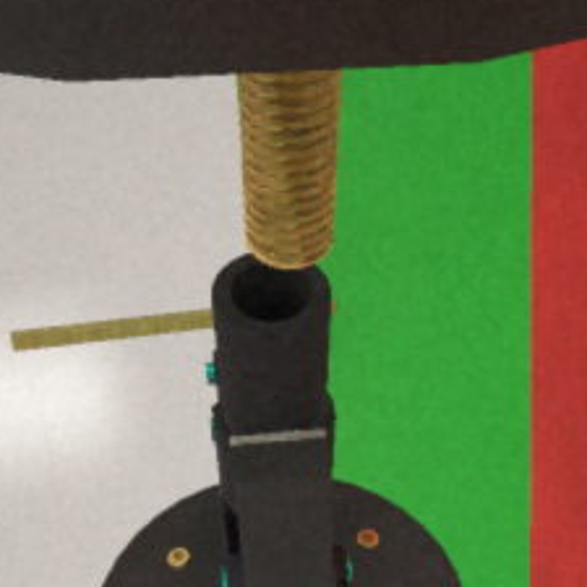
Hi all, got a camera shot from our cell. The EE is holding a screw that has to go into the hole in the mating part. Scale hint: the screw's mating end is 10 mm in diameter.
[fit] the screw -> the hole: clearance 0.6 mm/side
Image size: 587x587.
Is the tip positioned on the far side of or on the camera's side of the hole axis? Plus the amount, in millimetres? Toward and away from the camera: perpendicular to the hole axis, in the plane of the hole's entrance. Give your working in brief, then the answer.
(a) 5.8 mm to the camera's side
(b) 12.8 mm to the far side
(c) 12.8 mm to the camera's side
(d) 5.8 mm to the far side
Tip at (289, 240), hole at (271, 290)
Gap along the axis ≈ 21.0 mm
Pushed straight in, it lands at (290, 363)
Its miss has a component of 73.1 px towards the camera
Scale that way ≈ 5.71 px/mm
Offset = 73.1 / 5.71 = 12.8 mm
So: c
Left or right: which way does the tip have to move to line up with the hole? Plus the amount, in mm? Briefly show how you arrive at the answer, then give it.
Tip at (289, 240), hole at (271, 290)
Gap along the axis ≈ 21.0 mm
Pushed straight in, it lands at (290, 363)
Its miss has a component of 17.5 px right
Scale that way ≈ 7.55 px/mm
Offset = 17.5 / 7.55 = 2.3 mm
So: Left, 2.3 mm
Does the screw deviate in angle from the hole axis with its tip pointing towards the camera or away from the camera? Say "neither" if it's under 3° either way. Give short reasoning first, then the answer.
If it were straight, the screw would be seen about 47° from end-on
It's seen about 49° from end-on
Its rear end leans 49 - 47 = 2° away from the camera, so its tip points towards the camera
So: neither
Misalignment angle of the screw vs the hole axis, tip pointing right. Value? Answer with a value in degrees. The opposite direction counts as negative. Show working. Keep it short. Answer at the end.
Tip at (289, 240)
20 mm back along its center line: (289, 72)
If it were straight, that would be at (287, 78)
The difference has a component of 2.5 px right
At about 10.68 px/mm, that's 2.5 / 10.68 = 0.2 mm
Its rear end leans asin(0.2 / 20) = 1° that way, so its tip points left
So: -1
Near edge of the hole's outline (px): (271, 321)
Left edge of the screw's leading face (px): (245, 240)
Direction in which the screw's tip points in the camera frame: [-0.04, 0.55, 0.83]
